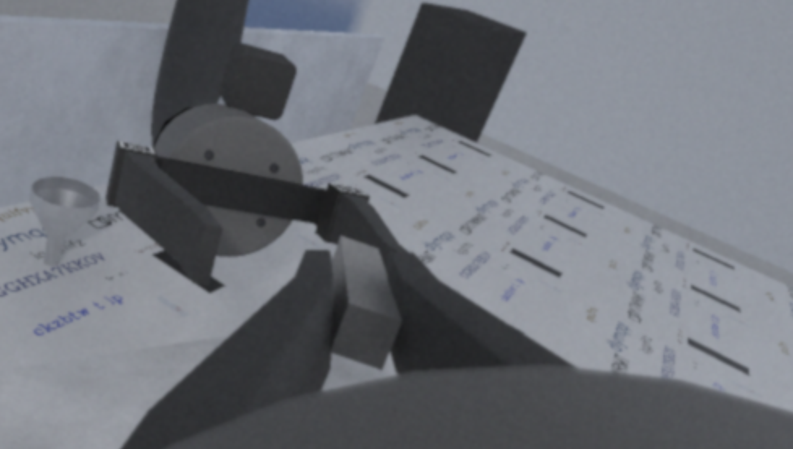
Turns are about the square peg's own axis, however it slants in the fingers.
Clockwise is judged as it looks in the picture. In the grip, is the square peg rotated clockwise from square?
Yes
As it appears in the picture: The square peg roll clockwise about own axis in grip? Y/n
Yes
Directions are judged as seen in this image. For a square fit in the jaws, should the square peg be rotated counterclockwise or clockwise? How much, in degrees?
Counterclockwise, 18°
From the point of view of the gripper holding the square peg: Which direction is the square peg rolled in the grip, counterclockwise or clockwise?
Clockwise
